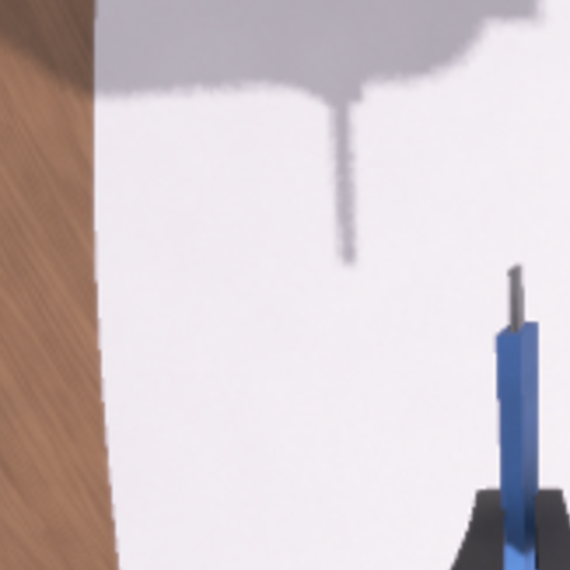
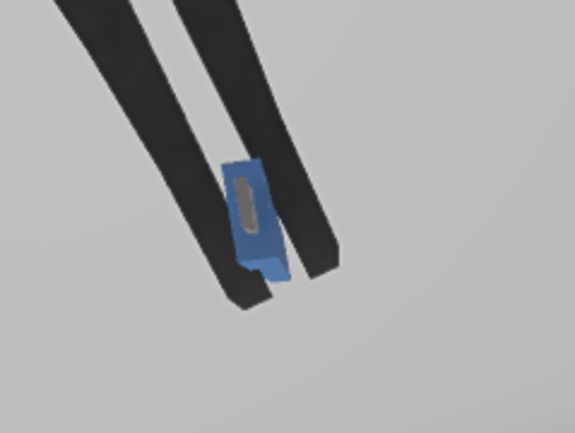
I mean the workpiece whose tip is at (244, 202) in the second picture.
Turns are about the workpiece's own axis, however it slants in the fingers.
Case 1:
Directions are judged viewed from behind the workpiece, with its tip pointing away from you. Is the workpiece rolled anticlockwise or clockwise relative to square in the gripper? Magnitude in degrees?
Anticlockwise, 17 degrees
